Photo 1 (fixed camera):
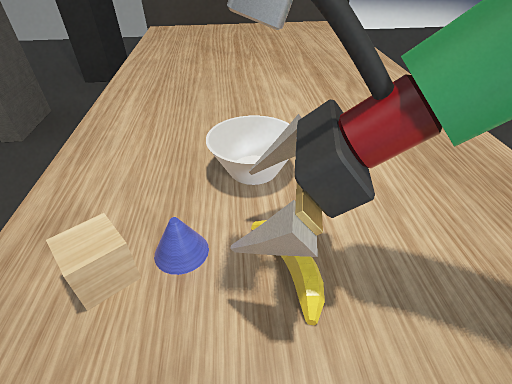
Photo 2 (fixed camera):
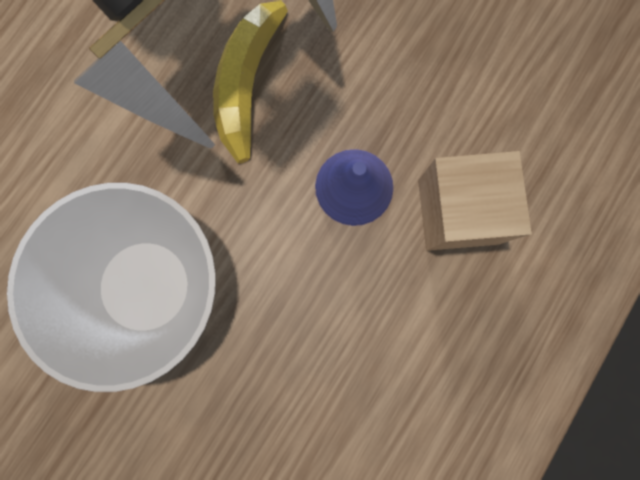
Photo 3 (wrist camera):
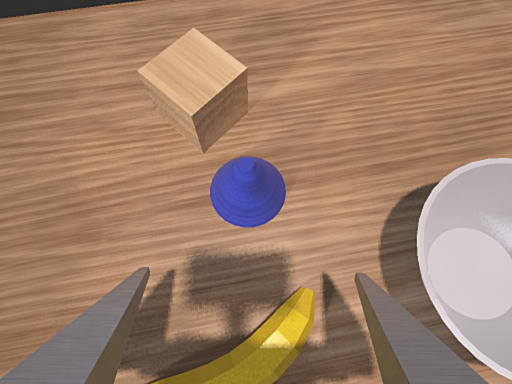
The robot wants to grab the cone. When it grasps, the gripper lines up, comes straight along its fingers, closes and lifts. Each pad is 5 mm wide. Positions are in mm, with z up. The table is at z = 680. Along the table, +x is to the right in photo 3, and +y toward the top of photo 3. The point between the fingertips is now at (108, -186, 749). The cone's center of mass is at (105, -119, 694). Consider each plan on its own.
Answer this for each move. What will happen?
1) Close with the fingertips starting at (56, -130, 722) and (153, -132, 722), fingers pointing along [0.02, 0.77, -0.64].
The fingers miss it, and close on air.
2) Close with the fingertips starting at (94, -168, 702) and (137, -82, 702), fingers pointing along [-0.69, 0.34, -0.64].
It slips out as the fingers close.
